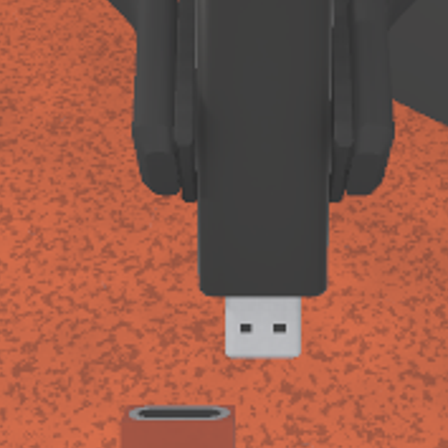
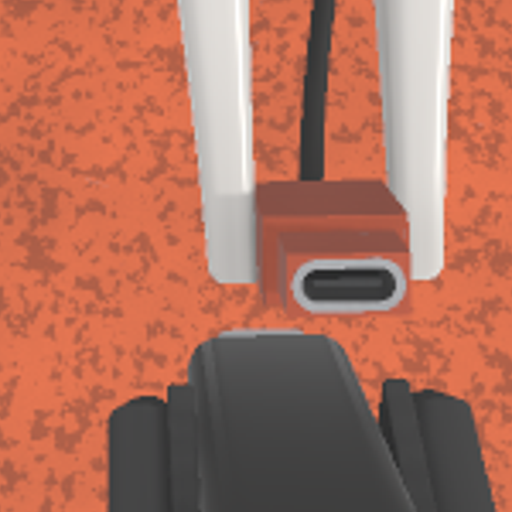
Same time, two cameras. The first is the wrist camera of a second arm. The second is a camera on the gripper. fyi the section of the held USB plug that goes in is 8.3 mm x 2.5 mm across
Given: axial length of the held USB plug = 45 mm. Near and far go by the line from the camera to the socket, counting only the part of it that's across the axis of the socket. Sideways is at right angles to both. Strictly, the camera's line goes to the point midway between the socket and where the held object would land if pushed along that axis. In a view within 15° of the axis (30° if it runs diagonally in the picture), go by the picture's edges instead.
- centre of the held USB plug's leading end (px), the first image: [262, 355]
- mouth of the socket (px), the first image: [179, 413]
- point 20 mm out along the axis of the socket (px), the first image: [176, 226]
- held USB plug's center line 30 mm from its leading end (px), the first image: [263, 73]
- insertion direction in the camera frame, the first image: [-0.01, 0.98, 0.20]
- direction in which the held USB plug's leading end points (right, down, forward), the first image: [-0.01, 0.98, 0.20]
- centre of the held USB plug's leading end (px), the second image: [261, 342]
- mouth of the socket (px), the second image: [348, 285]
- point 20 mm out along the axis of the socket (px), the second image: [387, 361]
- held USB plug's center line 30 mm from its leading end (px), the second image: [300, 494]
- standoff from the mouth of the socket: 5.6 mm
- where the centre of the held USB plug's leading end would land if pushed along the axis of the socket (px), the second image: [255, 321]
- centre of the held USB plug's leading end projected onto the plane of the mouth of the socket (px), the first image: [262, 404]
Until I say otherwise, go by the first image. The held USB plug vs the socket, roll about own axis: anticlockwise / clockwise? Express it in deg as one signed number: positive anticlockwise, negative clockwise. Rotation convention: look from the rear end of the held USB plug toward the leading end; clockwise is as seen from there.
0.0
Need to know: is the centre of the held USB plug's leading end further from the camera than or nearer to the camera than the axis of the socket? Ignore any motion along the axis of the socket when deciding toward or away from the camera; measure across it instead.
further
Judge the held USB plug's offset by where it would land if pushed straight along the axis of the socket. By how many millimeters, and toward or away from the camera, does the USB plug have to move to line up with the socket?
3.0 mm toward the camera.
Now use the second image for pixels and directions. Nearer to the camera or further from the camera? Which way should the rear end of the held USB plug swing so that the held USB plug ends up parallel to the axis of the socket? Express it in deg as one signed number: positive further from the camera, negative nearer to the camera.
0.0
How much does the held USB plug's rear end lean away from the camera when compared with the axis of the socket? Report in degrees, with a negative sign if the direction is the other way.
0.0
